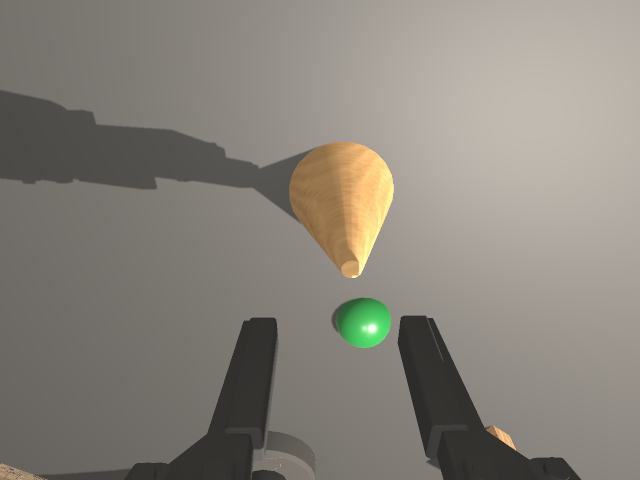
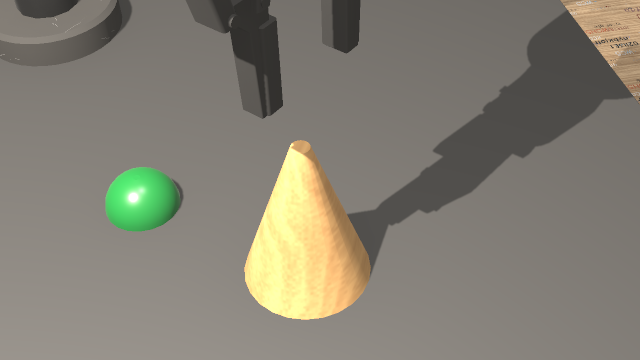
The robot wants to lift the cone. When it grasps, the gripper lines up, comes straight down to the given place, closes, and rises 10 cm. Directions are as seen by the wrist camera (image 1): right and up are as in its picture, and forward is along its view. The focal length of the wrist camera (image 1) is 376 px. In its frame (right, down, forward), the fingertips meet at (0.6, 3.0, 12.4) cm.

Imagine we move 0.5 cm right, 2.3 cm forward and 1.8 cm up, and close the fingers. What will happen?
The fingers miss it, and close on air.

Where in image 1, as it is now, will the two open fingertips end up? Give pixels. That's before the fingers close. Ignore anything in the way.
(296, 271) and (398, 270)

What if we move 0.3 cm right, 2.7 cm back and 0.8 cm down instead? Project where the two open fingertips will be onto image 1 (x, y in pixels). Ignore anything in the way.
(279, 387) and (433, 385)

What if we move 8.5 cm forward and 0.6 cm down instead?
(294, 304) and (366, 303)

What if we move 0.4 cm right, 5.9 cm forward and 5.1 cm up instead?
(299, 198) and (381, 196)

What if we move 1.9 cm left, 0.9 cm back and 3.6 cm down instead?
(213, 456) and (343, 454)
